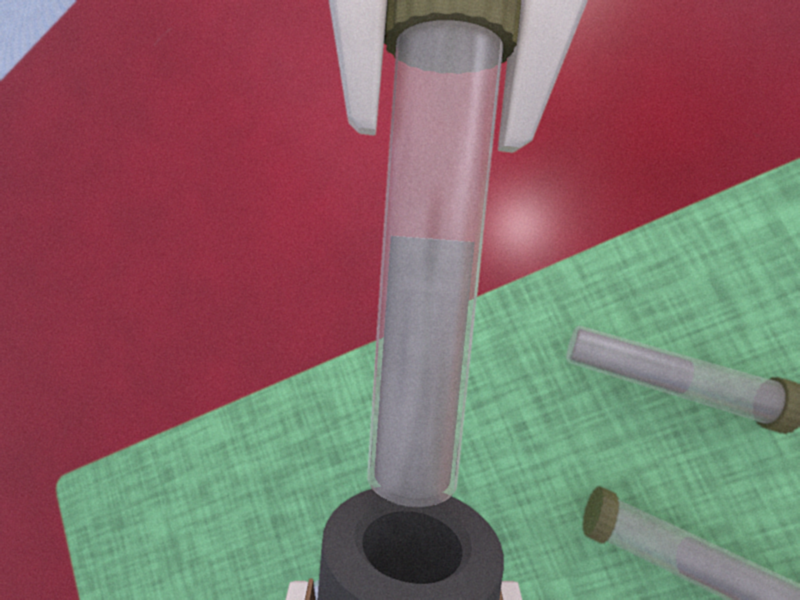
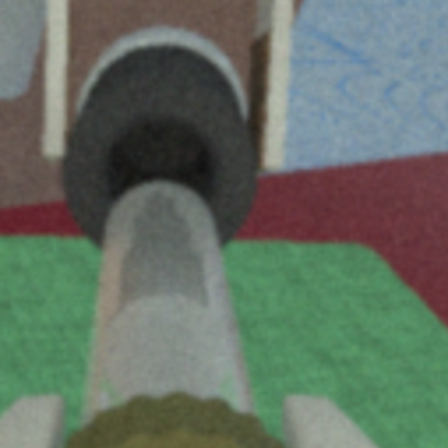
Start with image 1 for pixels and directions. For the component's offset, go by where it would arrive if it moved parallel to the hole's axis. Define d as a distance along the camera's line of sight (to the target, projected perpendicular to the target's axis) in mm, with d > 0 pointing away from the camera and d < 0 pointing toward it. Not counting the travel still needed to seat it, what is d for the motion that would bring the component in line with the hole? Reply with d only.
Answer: -9.3
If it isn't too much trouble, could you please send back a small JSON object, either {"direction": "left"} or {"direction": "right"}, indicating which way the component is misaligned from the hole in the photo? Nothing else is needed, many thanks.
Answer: {"direction": "left"}
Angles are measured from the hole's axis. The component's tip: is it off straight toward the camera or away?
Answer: Away, by 2°.
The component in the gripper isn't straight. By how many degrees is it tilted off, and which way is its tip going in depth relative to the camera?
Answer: 2°, tip away from the camera
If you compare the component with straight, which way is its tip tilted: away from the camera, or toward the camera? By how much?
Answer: Away from the camera, 2 degrees
